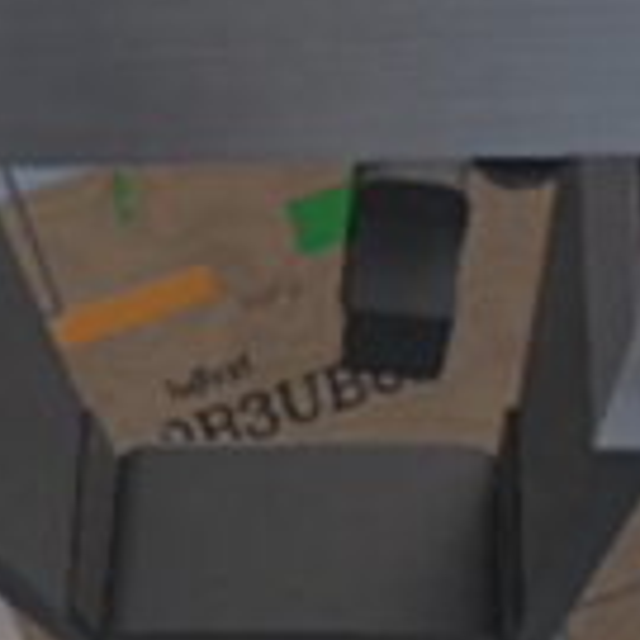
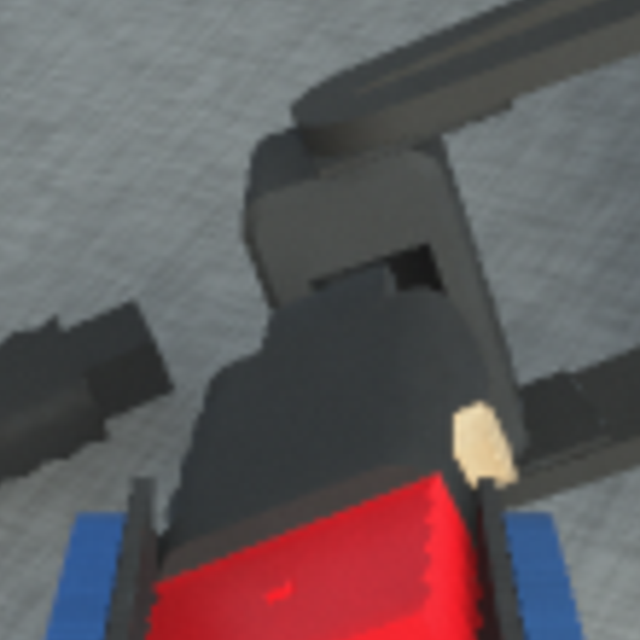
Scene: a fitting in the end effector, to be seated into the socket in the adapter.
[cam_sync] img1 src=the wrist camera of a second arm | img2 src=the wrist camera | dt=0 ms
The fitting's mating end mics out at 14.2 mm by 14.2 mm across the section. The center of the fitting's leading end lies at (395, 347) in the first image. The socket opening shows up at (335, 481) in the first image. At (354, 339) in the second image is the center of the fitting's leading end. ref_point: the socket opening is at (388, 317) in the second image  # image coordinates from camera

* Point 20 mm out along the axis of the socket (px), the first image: (338, 350)
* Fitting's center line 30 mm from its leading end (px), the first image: (407, 181)
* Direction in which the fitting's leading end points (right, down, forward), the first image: [-0.10, 0.87, -0.49]
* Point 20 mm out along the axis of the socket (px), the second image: (391, 384)
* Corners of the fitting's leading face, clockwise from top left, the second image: (275, 310), (384, 264), (433, 368), (326, 411)
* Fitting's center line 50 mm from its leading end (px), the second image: (321, 542)
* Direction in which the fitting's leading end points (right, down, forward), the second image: [0.08, -0.47, 0.88]
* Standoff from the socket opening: 21.7 mm
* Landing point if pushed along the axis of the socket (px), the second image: (354, 268)
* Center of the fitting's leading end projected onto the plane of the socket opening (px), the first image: (395, 489)

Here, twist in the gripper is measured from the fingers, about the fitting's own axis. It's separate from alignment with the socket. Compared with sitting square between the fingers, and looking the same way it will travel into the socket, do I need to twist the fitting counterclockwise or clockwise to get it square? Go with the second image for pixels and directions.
clockwise

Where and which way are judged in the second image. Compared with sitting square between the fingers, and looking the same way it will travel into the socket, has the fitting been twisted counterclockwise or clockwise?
counterclockwise

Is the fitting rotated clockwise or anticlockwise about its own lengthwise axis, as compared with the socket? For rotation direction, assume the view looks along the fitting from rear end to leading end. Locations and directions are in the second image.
Anticlockwise

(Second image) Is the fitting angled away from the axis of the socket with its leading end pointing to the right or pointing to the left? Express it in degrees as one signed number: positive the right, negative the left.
3

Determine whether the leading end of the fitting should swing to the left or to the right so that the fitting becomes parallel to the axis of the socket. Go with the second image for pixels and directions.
Left

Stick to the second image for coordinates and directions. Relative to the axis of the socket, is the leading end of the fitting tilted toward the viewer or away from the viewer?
Away

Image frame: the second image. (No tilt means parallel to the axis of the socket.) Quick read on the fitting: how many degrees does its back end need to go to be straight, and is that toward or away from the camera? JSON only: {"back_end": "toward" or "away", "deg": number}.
{"back_end": "away", "deg": 2}

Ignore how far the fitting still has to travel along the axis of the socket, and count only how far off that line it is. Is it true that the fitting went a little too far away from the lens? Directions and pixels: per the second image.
No

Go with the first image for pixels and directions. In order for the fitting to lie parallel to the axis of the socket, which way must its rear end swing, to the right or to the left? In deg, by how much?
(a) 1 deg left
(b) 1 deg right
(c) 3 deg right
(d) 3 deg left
d

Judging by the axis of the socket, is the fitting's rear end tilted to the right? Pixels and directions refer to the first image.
Yes
